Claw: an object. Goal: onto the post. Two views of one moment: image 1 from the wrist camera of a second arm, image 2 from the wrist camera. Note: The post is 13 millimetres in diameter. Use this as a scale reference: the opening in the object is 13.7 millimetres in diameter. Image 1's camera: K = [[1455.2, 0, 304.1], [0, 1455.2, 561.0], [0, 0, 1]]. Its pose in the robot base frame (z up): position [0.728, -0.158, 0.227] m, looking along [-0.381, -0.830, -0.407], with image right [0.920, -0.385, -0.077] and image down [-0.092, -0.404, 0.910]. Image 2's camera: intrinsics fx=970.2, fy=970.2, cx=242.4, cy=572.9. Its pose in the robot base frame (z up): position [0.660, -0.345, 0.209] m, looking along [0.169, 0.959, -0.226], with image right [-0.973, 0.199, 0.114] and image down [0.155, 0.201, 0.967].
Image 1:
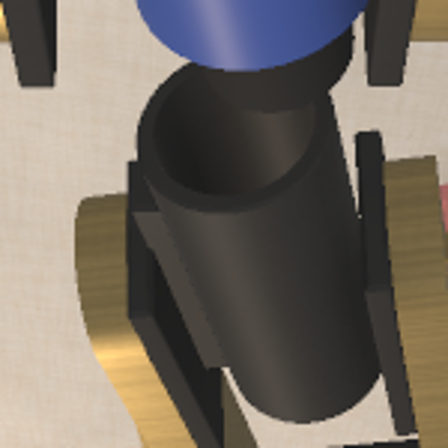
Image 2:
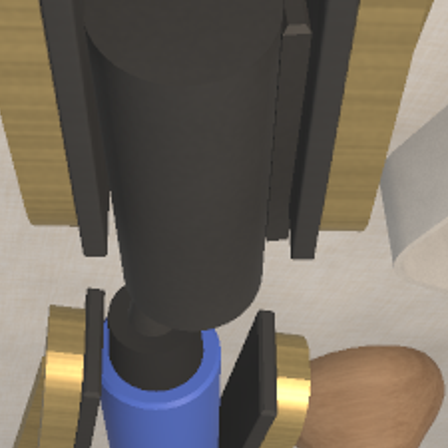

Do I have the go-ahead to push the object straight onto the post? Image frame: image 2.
No. Swing the object's tail end 2 deg away from the viewer, pivoting on its leading end. Move the object 5 mm to the left. Then push it straight on.
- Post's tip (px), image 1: (290, 93)
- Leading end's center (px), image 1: (233, 125)
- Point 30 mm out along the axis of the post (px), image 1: (338, 283)
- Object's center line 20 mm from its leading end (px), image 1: (277, 259)
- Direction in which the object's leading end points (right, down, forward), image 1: [-0.16, -0.36, -0.92]
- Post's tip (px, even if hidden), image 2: (151, 288)
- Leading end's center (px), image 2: (193, 271)
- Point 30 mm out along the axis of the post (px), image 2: (134, 97)
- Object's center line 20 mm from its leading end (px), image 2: (188, 155)
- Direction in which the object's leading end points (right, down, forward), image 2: [-0.03, 0.29, 0.96]
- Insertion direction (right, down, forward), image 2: [-0.04, 0.32, 0.95]
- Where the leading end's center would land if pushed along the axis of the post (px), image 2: (193, 287)
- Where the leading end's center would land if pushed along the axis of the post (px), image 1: (225, 100)
